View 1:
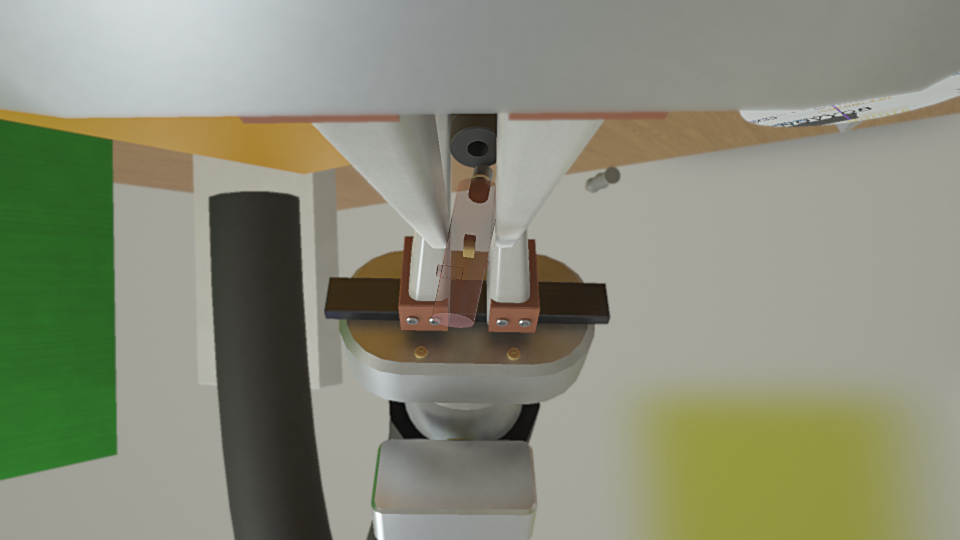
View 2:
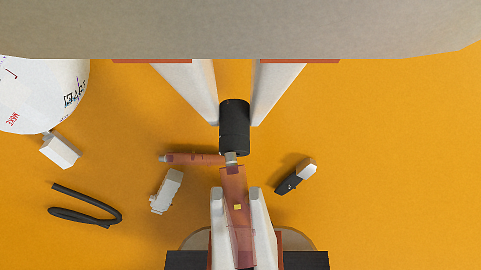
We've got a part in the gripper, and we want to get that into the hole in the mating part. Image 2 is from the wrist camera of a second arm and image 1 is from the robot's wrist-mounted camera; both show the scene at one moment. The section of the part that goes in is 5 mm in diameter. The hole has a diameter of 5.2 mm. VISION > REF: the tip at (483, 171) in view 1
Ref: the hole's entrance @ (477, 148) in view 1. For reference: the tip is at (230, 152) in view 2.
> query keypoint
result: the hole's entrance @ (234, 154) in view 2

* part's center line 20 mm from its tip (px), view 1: (471, 229)
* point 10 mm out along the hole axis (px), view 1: (477, 178)
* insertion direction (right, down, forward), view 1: [0.00, -0.80, 0.59]
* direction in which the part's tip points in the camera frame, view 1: [0.14, -0.76, 0.63]
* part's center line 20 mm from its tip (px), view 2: (236, 200)
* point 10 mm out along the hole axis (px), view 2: (234, 176)
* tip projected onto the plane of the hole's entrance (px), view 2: (230, 150)
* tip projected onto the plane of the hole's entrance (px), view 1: (483, 169)
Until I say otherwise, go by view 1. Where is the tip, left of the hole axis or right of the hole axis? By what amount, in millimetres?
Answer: 1.3 mm right
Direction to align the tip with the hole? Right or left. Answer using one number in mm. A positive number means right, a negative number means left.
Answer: -1.3
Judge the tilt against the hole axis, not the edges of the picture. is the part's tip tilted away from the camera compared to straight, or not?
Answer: yes
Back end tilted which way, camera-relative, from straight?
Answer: Toward the camera.
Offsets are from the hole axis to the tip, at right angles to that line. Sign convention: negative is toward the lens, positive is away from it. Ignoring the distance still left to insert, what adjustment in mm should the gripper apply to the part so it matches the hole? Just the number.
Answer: -6.9
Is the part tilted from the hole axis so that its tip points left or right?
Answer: right
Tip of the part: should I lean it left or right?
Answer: Left.
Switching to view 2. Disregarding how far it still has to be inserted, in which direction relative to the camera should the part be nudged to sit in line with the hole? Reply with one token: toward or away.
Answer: away
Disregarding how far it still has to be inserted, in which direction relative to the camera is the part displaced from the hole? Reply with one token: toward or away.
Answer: toward
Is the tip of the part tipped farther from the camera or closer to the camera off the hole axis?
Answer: closer
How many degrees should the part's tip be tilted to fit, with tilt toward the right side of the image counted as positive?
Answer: 8°
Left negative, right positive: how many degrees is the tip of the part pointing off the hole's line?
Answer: -8°
